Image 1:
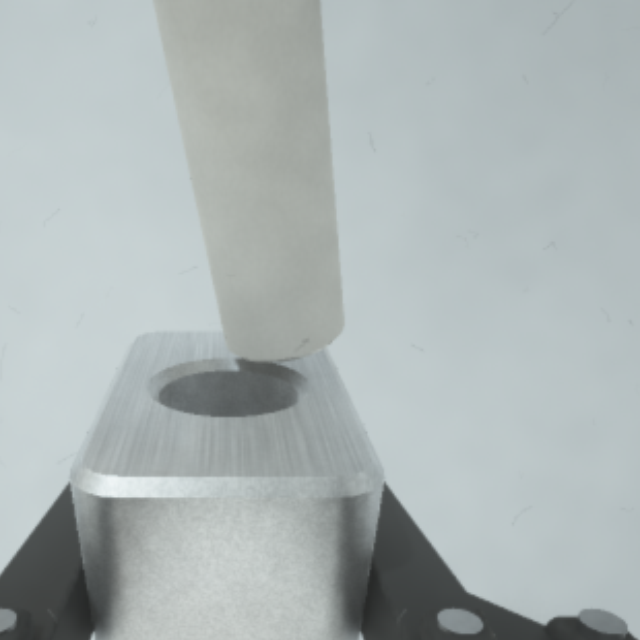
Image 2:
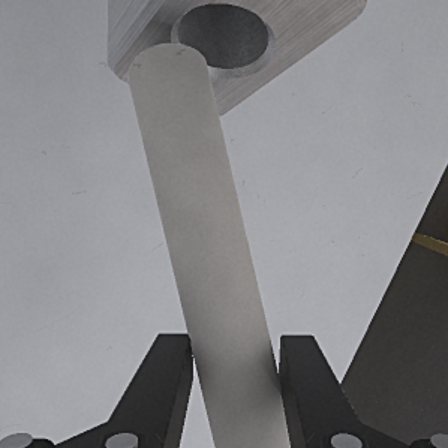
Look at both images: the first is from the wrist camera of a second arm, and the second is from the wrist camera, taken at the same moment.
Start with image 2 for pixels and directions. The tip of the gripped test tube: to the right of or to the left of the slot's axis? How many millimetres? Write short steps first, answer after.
Tip at (167, 69), slot at (223, 45)
Gap along the axis ≈ 4.4 mm
Pushed straight in, it lands at (167, 51)
Its miss has a component of 56.6 px to the left
Scale that way ≈ 4.07 px/mm
Offset = 56.6 / 4.07 = 13.9 mm
Answer: left, 13.9 mm

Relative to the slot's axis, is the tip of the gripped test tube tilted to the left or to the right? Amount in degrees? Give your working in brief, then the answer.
Tip at (167, 69)
50 mm back along its center line: (212, 263)
If it were straight, that would be at (165, 268)
The difference has a component of 47.1 px to the right
At about 3.98 px/mm, that's 47.1 / 3.98 = 11.8 mm
Its rear end leans asin(11.8 / 50) = 14° that way, so its tip points to the left
Answer: left, 14°

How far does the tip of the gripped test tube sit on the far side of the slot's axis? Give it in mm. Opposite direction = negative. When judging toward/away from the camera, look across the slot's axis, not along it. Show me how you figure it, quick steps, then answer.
Image 2: tip at (167, 69), slot at (223, 45)
Image 1: tip at (284, 336), slot at (228, 384)
Let g be the gap along the axis, d the offset away from image 2's camera, and s the offset to the right in image 2
s ≈ -13.9 mm
In image 2 it looks 5.6 mm out along the axis: 0.82 g + 0.57 d + 0.04 s = 5.6
In image 1 it looks 9.5 mm across the axis (right is positive): -0.52 d - 0.85 s = 9.5
Solving: g = 4.4 mm, d = 4.5 mm
Answer: 4.5
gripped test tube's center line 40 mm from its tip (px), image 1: (243, 48)
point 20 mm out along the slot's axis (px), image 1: (228, 249)
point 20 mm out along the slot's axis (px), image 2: (222, 127)
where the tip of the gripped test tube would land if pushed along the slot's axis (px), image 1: (283, 361)
